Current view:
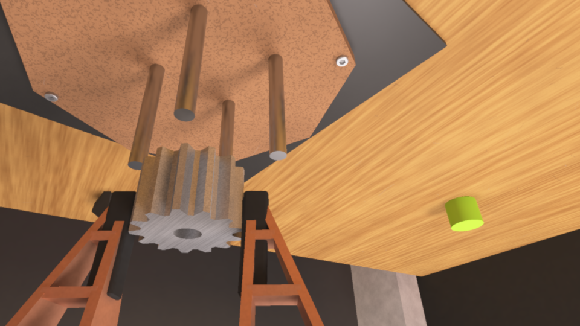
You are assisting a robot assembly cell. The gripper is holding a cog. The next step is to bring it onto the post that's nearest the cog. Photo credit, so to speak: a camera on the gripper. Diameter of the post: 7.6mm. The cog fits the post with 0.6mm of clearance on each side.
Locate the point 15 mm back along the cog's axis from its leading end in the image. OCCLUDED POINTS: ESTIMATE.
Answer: (190, 211)

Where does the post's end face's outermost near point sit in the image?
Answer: (184, 108)

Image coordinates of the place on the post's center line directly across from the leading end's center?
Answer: (176, 166)

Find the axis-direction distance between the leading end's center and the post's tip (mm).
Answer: 22

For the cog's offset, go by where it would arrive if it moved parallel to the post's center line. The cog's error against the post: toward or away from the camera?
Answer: Away

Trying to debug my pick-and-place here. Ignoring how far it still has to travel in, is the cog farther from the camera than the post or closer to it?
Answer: Farther

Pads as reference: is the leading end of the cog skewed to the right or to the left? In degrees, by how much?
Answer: 2.0° left

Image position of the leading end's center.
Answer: (194, 172)

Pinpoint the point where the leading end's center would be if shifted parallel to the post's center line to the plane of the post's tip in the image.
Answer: (200, 122)

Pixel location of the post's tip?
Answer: (184, 115)

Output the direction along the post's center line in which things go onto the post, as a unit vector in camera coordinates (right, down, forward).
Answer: [-0.04, -0.85, 0.52]

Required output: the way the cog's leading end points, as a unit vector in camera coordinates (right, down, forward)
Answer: [-0.05, -0.84, 0.54]

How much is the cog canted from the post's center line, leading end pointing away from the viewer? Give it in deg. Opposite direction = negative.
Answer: 1.4
